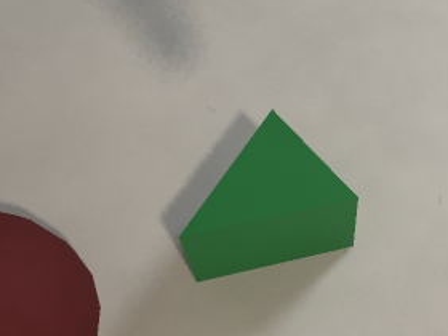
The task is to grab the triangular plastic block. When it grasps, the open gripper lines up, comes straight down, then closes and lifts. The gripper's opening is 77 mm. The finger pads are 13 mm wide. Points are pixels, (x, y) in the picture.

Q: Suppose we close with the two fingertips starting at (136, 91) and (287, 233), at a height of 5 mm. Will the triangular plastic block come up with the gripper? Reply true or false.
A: false
